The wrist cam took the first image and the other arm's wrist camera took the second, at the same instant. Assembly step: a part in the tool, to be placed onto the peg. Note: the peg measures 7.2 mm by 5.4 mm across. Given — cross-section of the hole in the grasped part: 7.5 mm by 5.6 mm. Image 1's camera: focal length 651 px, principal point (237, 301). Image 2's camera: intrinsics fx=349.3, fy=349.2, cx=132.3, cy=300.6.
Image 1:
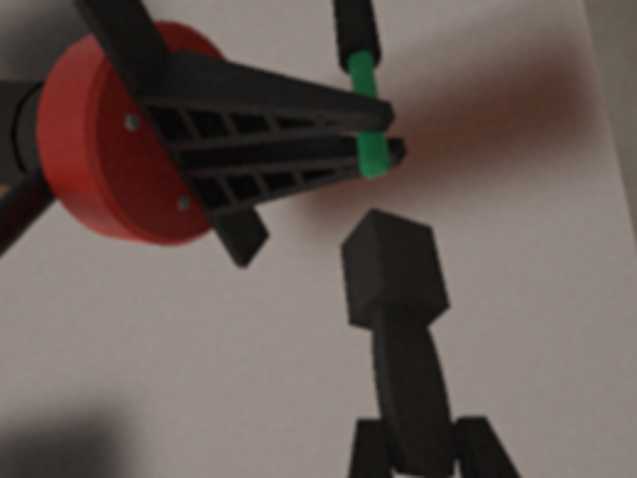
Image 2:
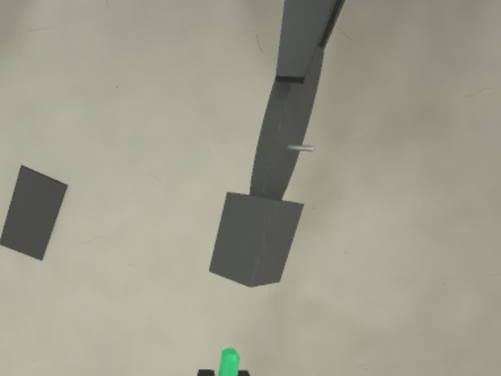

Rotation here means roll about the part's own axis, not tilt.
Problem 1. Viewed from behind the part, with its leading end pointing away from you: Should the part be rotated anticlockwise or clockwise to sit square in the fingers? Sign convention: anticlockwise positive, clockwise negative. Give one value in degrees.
25

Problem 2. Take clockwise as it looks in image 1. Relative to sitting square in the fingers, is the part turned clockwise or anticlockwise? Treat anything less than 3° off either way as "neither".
clockwise
